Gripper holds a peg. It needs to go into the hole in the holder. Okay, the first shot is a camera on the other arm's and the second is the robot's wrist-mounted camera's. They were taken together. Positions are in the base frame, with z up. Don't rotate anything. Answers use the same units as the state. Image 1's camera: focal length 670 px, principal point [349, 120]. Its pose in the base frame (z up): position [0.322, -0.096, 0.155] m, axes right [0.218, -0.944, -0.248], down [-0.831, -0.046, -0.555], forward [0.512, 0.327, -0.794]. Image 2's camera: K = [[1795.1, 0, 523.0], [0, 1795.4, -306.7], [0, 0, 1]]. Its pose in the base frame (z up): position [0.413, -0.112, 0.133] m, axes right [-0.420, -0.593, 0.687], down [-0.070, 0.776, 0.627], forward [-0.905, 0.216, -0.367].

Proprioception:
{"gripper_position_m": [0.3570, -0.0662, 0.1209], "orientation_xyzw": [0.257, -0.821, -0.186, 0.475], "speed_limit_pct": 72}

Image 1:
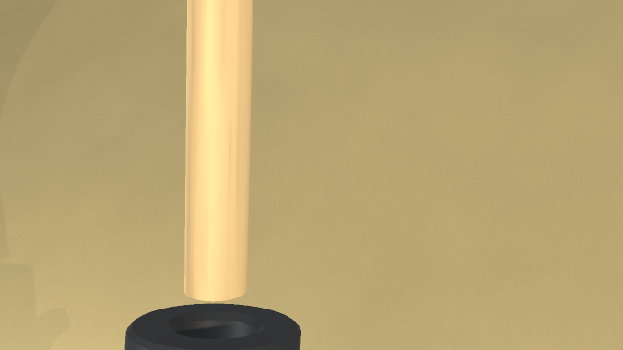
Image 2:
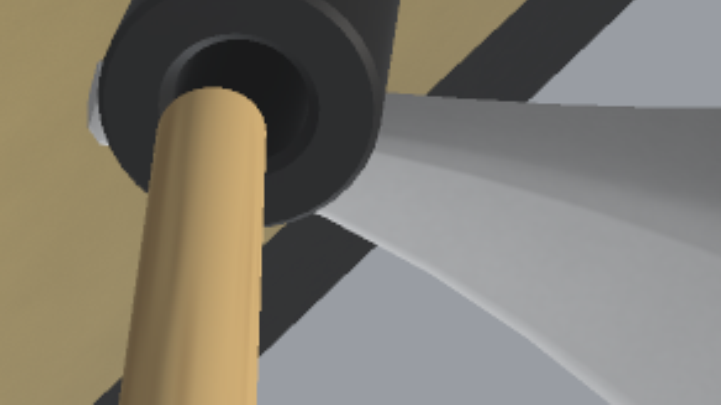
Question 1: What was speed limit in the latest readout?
72%

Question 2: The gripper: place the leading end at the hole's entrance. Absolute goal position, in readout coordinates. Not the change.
[0.3543, -0.0668, 0.1201]

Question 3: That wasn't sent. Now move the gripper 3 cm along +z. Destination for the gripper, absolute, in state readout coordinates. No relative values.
[0.3570, -0.0662, 0.1509]
